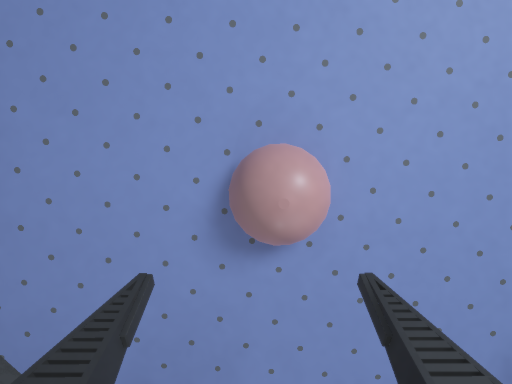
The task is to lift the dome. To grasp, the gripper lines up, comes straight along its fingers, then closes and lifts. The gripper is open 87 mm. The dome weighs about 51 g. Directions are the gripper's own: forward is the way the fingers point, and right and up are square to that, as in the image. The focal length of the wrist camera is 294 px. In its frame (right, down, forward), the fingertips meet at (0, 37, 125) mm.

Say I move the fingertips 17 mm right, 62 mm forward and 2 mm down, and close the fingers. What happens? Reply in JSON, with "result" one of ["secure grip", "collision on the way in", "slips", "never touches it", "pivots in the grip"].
{"result": "slips"}

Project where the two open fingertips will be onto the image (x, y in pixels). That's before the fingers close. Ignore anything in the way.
(213, 207) and (354, 207)
